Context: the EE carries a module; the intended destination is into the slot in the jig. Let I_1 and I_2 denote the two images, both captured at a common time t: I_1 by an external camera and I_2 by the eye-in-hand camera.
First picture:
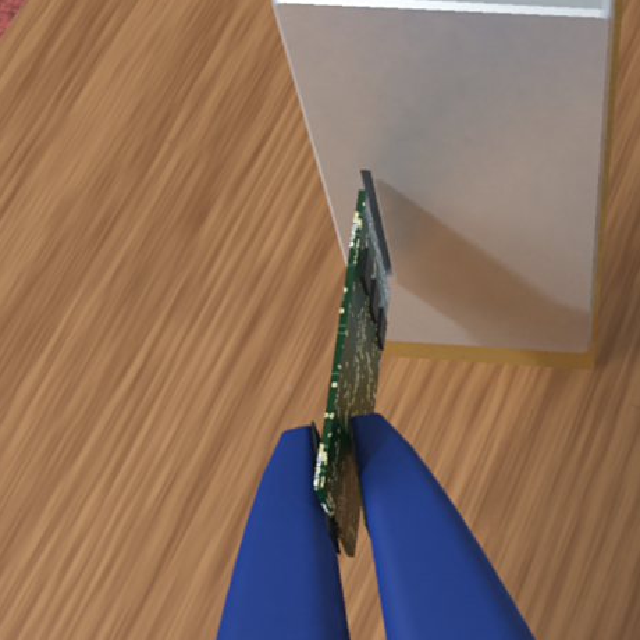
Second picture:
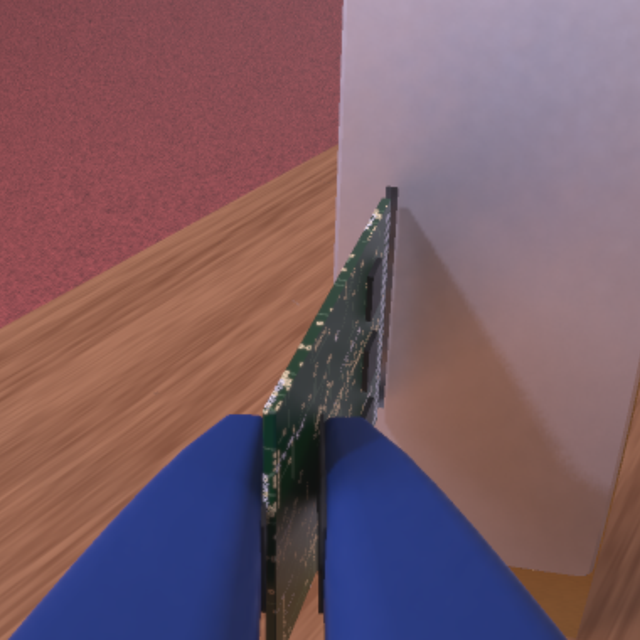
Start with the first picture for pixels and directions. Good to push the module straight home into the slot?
Yes. It's lined up and straight, so slide it straight in.
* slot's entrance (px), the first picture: (378, 226)
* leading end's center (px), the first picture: (375, 244)
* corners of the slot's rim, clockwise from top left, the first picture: (360, 169), (370, 170), (393, 276), (384, 276)
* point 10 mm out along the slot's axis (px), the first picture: (372, 266)
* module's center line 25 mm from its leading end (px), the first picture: (361, 346)
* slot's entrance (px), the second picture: (385, 304)
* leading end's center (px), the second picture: (379, 315)
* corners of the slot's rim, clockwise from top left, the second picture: (386, 185), (398, 187), (383, 408), (372, 406)
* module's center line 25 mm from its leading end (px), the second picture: (346, 390)
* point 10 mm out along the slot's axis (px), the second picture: (373, 330)
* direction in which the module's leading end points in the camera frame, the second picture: [0.26, -0.34, 0.90]
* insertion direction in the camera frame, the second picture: [0.27, -0.34, 0.90]
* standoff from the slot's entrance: 4.4 mm
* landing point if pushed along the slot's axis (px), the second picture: (384, 303)
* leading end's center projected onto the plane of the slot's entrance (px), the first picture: (377, 226)
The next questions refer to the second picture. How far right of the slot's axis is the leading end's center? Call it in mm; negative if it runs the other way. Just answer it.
0.0
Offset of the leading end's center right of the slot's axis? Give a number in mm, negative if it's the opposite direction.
0.0
